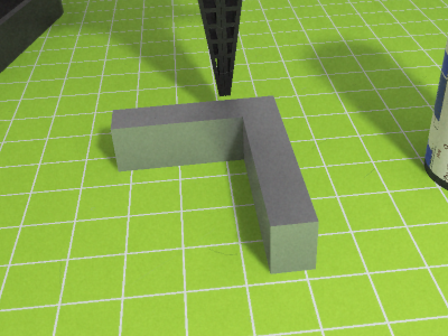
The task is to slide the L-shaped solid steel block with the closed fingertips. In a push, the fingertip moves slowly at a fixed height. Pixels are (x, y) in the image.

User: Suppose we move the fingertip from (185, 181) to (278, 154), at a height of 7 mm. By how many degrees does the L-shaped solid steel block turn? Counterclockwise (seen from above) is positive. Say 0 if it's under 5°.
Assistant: 0
